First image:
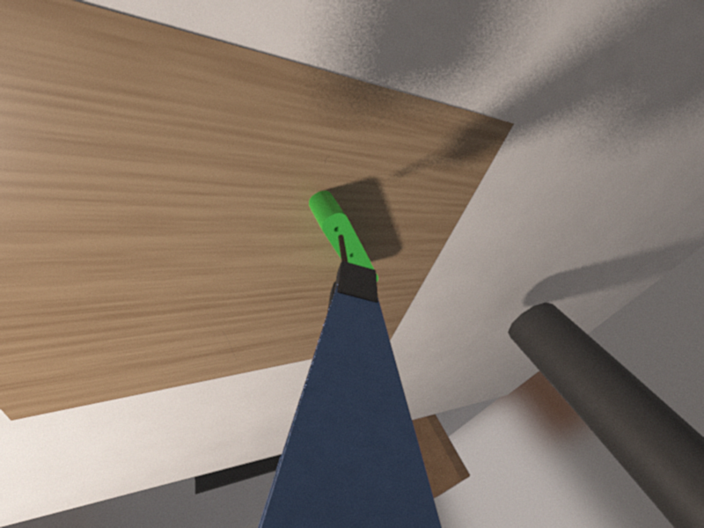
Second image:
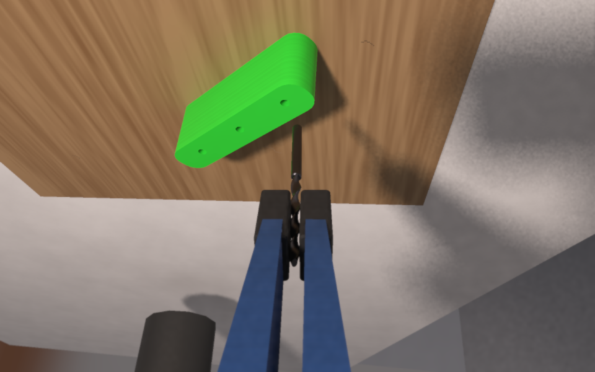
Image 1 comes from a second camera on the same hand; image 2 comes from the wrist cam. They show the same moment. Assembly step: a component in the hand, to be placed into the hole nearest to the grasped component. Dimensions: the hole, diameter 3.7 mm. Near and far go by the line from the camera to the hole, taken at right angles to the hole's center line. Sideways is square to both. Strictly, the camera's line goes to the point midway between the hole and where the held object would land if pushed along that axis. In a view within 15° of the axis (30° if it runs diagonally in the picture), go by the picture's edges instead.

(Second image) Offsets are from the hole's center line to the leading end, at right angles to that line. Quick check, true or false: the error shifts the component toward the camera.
True

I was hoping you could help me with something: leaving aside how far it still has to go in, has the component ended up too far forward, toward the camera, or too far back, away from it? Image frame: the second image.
forward

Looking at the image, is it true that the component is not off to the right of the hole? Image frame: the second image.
No

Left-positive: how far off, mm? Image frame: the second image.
-4.9 mm

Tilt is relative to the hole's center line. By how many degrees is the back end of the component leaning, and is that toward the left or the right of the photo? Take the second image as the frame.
2°, toward the right.

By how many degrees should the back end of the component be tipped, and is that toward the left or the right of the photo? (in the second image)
2°, toward the left.

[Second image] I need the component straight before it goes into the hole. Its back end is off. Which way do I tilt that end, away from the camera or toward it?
Away from the camera.

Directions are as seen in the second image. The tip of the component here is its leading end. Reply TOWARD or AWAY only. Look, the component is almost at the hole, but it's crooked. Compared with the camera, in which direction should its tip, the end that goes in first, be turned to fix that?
TOWARD
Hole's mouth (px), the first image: (336, 229)
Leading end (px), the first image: (340, 236)
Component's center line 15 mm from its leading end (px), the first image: (343, 252)
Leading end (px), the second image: (297, 127)
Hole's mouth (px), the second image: (285, 103)
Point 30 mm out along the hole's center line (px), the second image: (277, 174)
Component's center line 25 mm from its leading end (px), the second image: (296, 177)
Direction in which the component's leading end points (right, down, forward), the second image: [0.01, -0.67, 0.75]
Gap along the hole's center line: 14.9 mm
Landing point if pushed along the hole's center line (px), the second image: (300, 93)
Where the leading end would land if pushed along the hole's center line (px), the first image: (331, 220)
